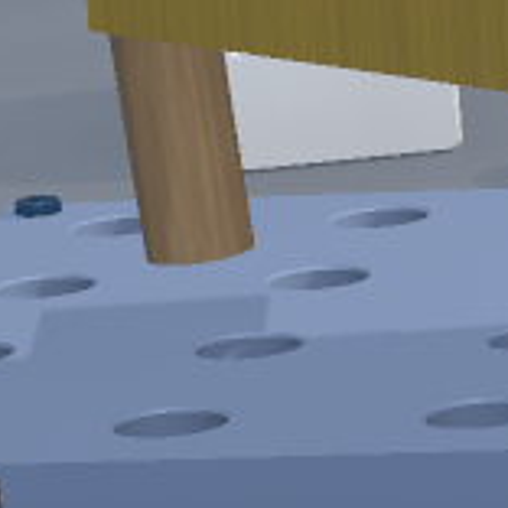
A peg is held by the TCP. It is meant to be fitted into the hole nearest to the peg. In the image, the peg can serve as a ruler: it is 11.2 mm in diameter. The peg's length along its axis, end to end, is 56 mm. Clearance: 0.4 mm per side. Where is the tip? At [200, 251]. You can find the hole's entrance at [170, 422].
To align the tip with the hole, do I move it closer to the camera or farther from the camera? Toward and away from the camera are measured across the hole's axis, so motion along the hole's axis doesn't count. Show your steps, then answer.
Tip at [200, 251], hole at [170, 422]
Gap along the axis ≈ 19.9 mm
Pushed straight in, it lands at [219, 436]
Its miss has a component of 19.3 px closer to the camera
Scale that way ≈ 2.29 px/mm
Offset = 19.3 / 2.29 = 8.4 mm
Answer: farther
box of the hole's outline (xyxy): [113, 407, 227, 436]
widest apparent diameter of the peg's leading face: 109 px
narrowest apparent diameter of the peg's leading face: 23 px
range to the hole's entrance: 52.8 cm
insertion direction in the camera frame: [0.05, 0.96, 0.26]
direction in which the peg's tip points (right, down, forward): [0.11, 0.96, 0.27]
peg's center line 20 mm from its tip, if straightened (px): [181, 62]
